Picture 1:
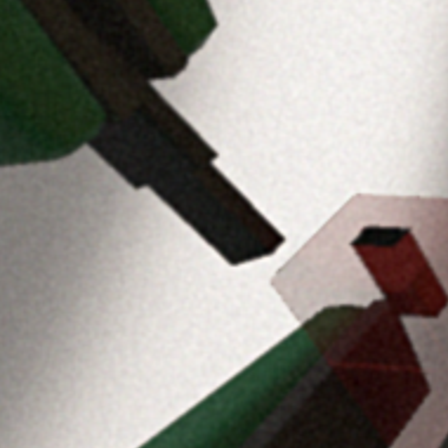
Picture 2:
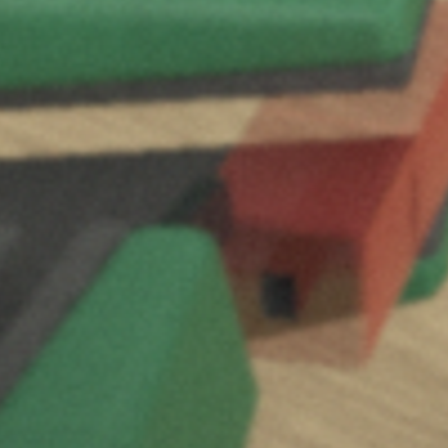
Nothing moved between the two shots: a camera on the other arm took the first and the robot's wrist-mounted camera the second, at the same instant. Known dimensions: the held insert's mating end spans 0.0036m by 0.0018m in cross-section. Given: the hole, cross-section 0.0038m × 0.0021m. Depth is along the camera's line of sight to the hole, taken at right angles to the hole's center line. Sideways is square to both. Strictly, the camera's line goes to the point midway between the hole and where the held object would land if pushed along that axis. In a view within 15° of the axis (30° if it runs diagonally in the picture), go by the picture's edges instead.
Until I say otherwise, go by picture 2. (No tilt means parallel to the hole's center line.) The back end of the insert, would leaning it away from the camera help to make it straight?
Yes
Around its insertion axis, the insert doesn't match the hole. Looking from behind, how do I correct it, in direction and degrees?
Clockwise by 11°
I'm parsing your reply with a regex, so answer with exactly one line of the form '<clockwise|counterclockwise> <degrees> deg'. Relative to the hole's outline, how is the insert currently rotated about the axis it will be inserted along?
counterclockwise 11 deg
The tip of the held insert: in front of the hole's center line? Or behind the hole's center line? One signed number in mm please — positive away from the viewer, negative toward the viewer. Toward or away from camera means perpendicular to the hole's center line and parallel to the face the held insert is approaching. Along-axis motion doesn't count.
-6
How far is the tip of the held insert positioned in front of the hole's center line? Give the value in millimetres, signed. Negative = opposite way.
6
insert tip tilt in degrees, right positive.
6
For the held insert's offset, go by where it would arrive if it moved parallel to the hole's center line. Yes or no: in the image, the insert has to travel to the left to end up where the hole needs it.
No
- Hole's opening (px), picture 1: [380, 236]
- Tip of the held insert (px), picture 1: [260, 253]
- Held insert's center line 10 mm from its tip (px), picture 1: [158, 153]
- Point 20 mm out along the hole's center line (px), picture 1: [249, 17]
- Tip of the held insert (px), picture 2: [217, 204]
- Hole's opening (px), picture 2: [279, 296]
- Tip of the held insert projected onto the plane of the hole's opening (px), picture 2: [221, 197]
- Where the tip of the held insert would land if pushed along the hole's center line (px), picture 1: [264, 258]
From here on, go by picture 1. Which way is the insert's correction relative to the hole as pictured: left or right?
Right
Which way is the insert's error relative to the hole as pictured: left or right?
Left
